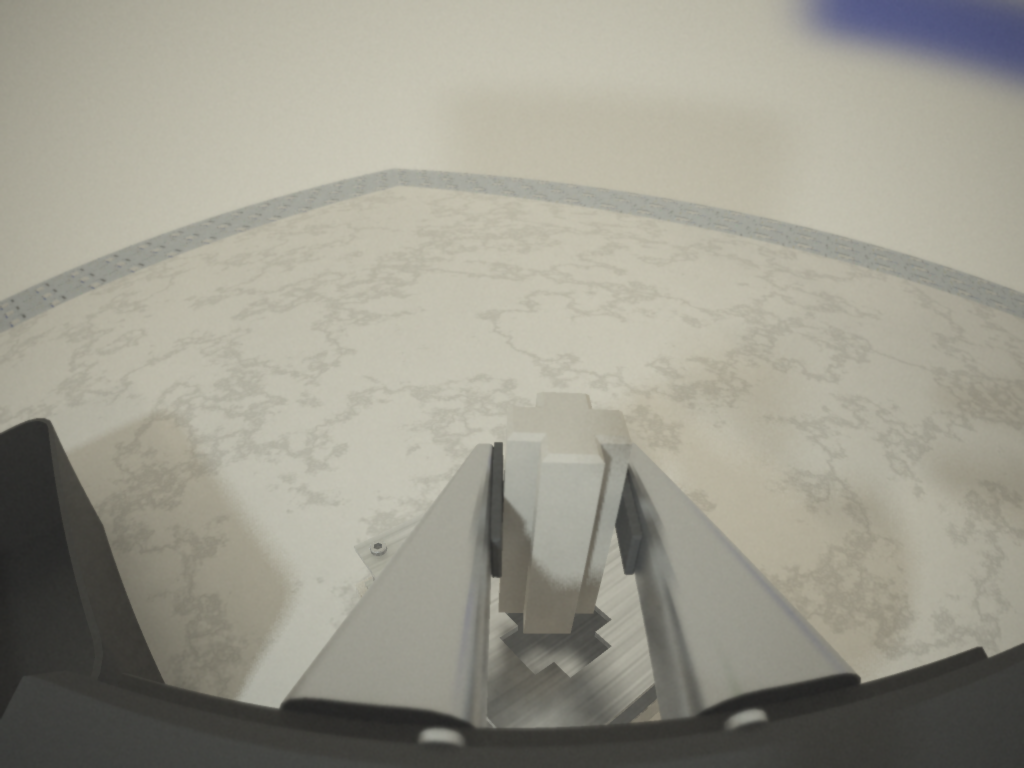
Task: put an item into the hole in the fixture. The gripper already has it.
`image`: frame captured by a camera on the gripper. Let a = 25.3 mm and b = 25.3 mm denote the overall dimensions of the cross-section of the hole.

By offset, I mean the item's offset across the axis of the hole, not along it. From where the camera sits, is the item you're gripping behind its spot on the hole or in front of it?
Behind
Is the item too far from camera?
Yes
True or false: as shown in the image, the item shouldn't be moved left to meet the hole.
True
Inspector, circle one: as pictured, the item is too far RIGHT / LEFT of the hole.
Left
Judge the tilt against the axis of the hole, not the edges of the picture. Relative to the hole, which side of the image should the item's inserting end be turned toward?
Right
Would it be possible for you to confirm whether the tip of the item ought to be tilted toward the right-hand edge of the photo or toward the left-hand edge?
It ought to be tilted toward the right-hand edge.
